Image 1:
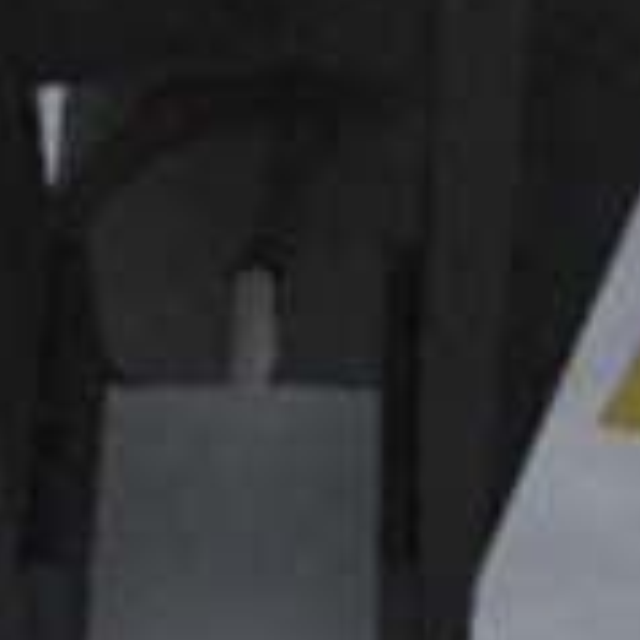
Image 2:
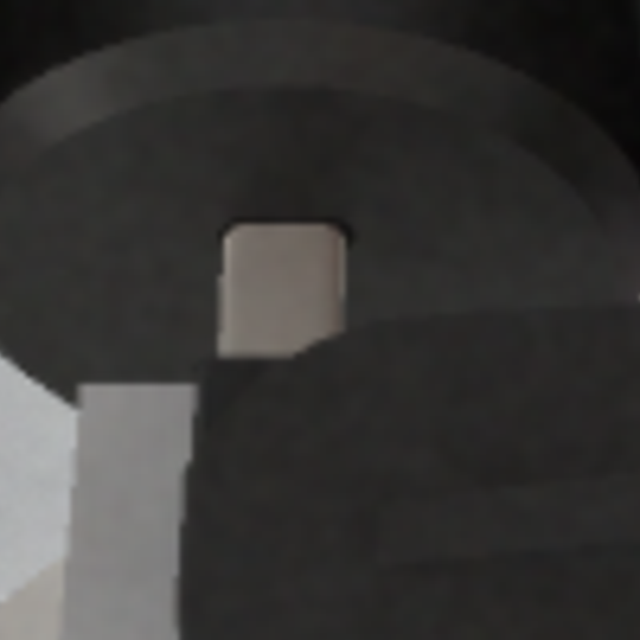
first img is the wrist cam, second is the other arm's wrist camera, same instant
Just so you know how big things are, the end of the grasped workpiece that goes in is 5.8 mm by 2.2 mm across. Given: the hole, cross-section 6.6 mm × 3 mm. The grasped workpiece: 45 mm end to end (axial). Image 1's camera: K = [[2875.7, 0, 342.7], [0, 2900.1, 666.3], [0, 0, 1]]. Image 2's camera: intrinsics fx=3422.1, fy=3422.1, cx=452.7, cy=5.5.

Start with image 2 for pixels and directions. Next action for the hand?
It's lined up and straight, so slide it straight in.
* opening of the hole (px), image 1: [255, 294]
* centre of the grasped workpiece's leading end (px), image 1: [254, 297]
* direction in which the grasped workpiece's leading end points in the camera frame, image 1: [0.02, -0.84, 0.55]
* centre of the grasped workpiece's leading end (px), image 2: [284, 238]
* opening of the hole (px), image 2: [286, 236]
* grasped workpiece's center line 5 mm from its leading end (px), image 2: [281, 323]
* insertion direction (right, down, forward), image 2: [0.00, -0.76, 0.65]
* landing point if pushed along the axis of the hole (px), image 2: [285, 235]
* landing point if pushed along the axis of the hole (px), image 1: [254, 295]
